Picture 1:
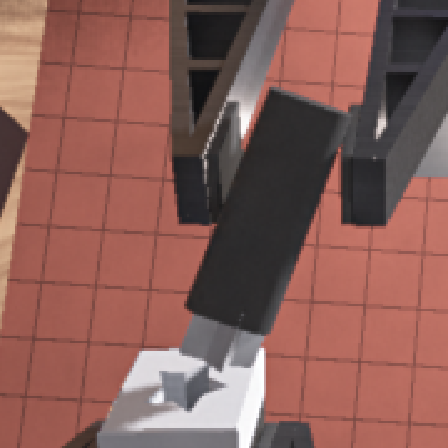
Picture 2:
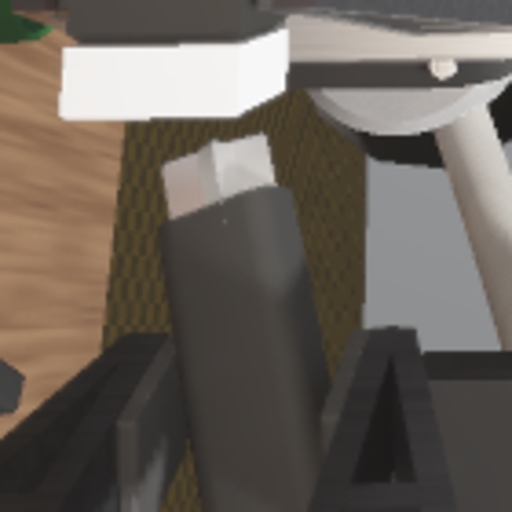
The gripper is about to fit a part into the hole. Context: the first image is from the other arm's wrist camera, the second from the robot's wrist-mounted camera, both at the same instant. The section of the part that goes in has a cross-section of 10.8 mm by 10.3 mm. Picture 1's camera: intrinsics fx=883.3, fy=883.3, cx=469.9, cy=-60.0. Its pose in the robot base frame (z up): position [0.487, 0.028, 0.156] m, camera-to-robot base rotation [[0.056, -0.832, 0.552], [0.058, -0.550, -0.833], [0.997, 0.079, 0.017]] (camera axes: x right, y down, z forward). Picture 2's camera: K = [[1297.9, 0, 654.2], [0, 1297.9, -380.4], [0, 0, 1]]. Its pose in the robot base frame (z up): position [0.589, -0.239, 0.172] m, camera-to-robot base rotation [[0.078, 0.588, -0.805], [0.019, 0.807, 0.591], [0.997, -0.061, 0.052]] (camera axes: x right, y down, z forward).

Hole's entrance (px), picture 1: x=186, y=386
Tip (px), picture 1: x=213, y=356
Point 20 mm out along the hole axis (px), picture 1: x=183, y=253
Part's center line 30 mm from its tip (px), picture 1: x=293, y=148
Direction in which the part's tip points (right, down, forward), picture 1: [-0.34, 0.93, -0.17]
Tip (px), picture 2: x=215, y=152
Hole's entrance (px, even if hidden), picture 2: x=179, y=104
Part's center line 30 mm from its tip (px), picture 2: x=270, y=456
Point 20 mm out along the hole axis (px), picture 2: x=167, y=302
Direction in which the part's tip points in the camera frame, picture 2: [-0.34, -0.82, 0.47]
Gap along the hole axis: 5.1 mm
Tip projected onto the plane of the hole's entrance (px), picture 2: x=218, y=103
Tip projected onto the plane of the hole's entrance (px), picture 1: x=214, y=389
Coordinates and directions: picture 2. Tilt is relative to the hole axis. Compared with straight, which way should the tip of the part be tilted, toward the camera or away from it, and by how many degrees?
Toward the camera, 23°
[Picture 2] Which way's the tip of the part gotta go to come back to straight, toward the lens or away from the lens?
Toward
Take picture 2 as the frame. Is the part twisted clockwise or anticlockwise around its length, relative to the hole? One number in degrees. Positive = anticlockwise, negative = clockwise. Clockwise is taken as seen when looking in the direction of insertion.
2
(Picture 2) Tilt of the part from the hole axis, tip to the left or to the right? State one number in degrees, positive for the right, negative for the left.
-13
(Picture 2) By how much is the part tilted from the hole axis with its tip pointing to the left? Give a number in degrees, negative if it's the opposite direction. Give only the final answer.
13
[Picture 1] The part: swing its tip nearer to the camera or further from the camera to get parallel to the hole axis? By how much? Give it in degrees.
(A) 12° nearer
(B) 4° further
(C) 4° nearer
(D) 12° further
D
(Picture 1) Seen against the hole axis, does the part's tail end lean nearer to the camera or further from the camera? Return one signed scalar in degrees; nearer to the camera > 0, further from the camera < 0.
-12
